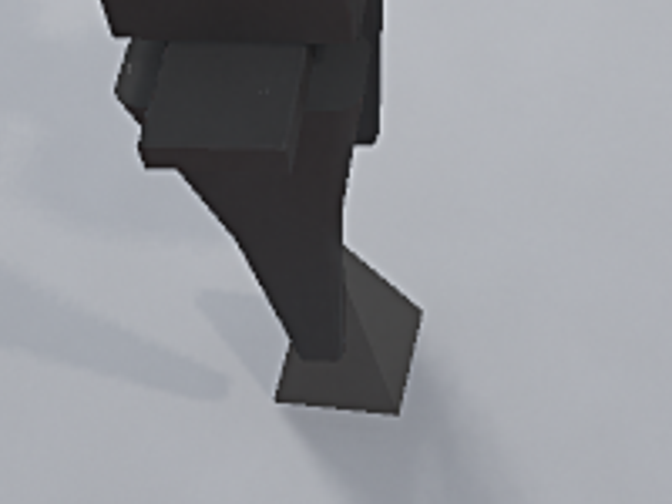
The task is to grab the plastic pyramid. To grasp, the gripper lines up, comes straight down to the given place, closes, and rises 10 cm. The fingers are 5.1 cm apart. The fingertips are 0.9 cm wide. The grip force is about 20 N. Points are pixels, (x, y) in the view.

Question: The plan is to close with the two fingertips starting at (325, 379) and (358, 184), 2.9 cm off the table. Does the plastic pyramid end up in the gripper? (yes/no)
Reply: yes
